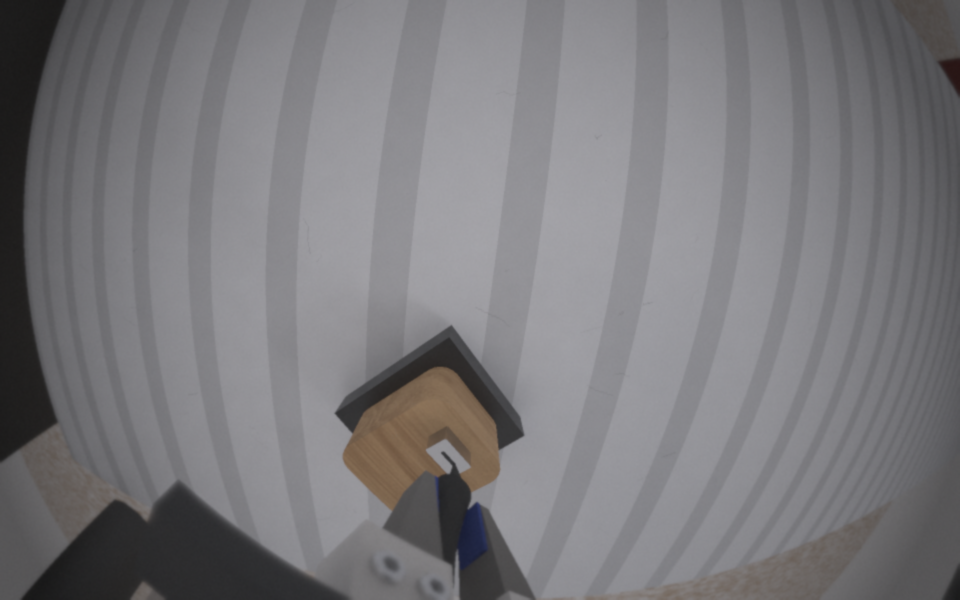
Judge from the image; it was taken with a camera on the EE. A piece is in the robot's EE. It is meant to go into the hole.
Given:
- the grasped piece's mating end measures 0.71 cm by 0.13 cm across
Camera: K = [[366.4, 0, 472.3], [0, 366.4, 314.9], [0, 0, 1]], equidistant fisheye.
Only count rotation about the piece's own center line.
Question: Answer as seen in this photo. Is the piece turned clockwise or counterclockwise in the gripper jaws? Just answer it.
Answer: Clockwise
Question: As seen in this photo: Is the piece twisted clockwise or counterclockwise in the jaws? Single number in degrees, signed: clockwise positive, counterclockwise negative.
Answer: 29
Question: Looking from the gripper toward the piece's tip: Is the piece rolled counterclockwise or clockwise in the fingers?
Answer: Clockwise
